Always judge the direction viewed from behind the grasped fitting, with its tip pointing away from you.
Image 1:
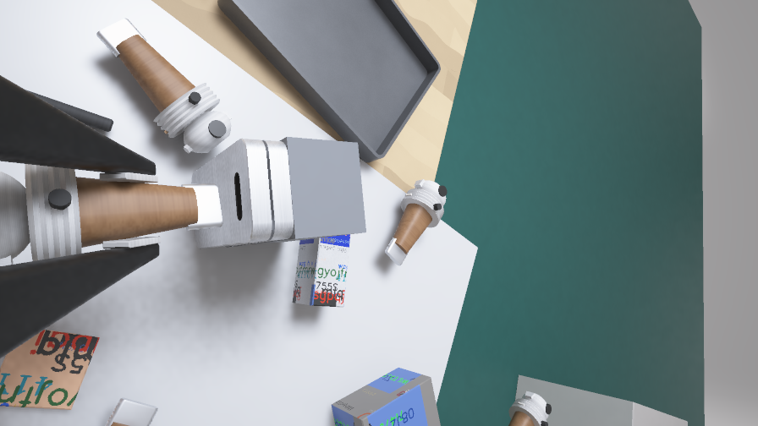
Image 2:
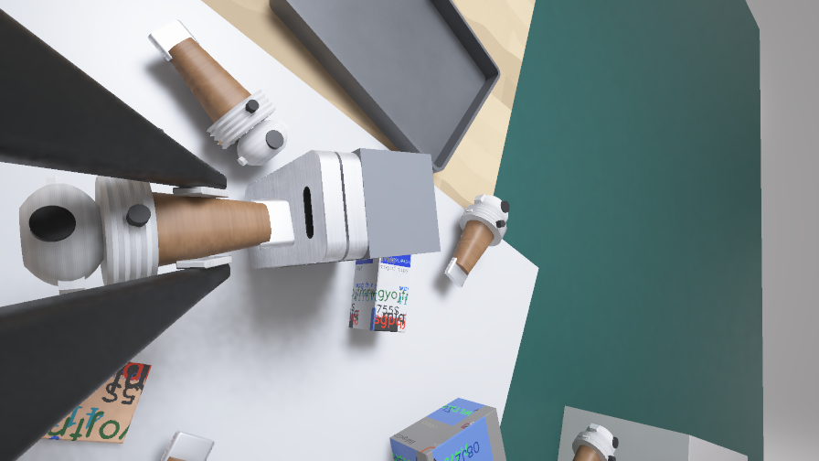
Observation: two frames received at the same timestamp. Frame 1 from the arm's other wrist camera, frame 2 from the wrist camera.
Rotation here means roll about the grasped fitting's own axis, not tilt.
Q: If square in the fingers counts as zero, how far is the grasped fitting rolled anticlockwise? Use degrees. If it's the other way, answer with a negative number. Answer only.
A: +13.6

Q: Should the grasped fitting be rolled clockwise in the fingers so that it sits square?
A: yes
